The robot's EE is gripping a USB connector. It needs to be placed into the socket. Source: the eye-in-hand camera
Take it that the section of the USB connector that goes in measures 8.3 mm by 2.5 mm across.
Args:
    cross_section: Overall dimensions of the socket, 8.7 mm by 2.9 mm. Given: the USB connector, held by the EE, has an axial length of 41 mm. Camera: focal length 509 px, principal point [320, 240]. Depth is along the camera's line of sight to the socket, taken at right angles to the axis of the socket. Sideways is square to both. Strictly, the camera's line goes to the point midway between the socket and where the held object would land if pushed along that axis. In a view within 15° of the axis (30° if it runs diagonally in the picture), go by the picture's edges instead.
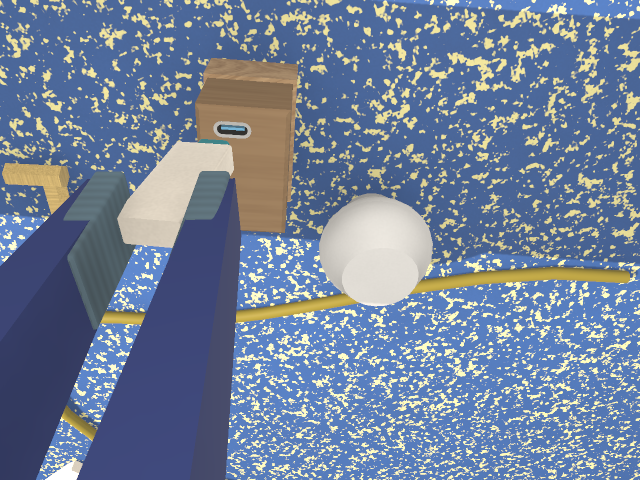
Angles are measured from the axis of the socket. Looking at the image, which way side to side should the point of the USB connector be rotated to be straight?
Left

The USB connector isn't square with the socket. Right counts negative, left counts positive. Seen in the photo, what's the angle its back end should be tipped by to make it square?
-8.2°

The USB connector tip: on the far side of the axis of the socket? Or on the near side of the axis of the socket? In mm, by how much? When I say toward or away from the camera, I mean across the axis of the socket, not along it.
0.4 mm to the near side

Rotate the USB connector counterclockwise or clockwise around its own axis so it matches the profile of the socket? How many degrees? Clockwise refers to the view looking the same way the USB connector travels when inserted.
4.4 degrees clockwise

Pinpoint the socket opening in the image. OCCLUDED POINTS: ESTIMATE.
[232, 129]

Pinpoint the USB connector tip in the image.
[214, 143]

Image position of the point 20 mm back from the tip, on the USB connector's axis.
[188, 180]

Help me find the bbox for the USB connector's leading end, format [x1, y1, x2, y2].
[199, 138, 229, 148]

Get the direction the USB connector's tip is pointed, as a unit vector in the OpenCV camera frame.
[0.14, -0.58, 0.80]

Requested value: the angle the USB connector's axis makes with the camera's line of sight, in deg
31.7

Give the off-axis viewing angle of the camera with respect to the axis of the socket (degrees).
25.5

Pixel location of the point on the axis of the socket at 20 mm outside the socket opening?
[222, 163]

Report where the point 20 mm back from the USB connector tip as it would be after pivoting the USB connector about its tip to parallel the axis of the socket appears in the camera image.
[201, 181]

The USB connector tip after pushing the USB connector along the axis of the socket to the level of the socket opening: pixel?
[221, 124]

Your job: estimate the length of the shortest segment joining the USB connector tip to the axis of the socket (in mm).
3.4
